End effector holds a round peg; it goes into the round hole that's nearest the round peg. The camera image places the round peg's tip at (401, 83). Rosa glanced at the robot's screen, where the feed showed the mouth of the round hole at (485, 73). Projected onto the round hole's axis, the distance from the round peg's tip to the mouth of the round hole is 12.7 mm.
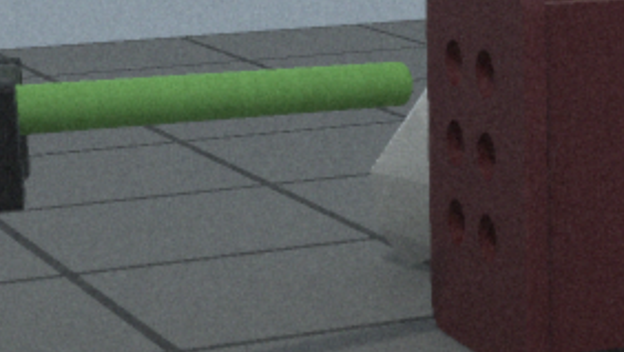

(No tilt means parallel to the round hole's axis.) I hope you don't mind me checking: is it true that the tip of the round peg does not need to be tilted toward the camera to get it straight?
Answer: No

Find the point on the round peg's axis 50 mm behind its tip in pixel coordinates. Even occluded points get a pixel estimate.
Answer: (79, 106)

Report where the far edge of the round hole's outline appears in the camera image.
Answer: (476, 74)

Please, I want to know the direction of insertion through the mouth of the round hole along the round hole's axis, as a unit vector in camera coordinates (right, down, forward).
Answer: [0.90, -0.07, 0.43]

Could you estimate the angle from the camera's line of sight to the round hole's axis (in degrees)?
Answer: 68°

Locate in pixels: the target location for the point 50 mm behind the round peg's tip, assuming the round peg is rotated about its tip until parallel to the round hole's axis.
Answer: (42, 110)

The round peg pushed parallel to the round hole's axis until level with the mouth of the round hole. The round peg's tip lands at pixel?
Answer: (485, 77)

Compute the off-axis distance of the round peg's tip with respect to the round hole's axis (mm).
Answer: 1 mm
